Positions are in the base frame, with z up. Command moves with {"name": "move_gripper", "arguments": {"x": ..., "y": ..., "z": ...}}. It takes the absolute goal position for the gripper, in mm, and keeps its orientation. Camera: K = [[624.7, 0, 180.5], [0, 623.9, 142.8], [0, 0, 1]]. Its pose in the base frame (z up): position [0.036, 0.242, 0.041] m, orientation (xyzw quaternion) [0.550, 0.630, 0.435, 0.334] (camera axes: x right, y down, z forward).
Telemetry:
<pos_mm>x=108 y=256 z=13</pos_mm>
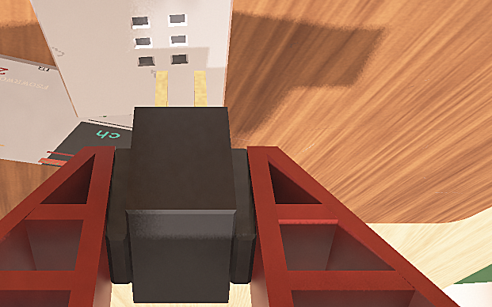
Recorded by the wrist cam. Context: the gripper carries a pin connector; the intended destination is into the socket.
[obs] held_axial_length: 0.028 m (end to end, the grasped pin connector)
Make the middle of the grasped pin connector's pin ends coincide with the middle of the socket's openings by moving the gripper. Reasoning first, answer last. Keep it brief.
Now at x=108 y=256 z=13
Move by x=-2 y=-3 z=-9
x: 108 - 2 = 106
y: 256 - 3 = 253
z: 13 - 9 = 4
Answer: {"name": "move_gripper", "arguments": {"x": 106, "y": 253, "z": 4}}
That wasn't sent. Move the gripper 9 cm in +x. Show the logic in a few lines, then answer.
Now at x=108 y=256 z=13
Move by x=90 y=0 z=0
x: 108 + 90 = 198
y: 256 + 0 = 256
z: 13 + 0 = 13
Answer: {"name": "move_gripper", "arguments": {"x": 198, "y": 256, "z": 13}}
